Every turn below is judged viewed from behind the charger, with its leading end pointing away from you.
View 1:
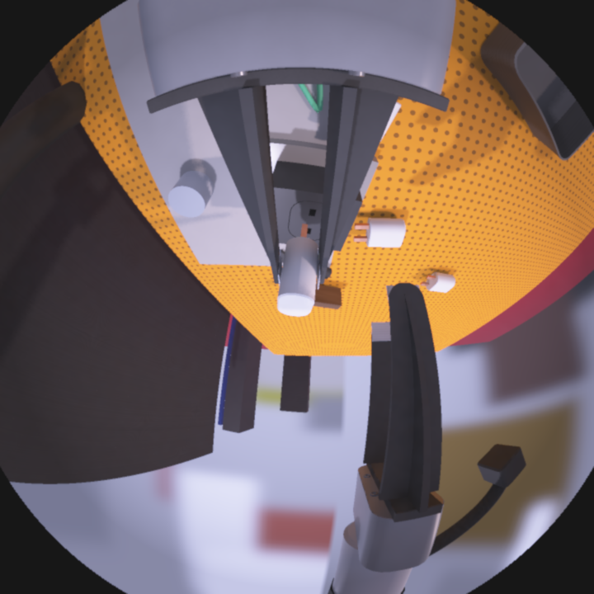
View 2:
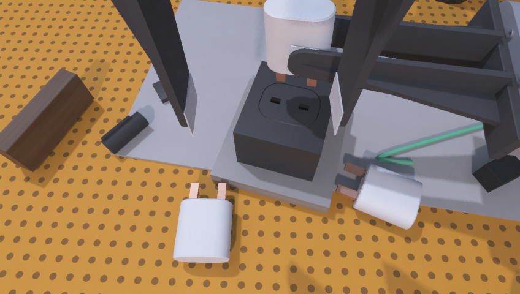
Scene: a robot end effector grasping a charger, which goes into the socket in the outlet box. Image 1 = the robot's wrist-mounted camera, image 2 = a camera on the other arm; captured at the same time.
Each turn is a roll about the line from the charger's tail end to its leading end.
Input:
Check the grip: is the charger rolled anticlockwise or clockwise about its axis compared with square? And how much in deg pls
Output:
Clockwise, 6°
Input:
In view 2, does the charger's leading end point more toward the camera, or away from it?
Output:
Away
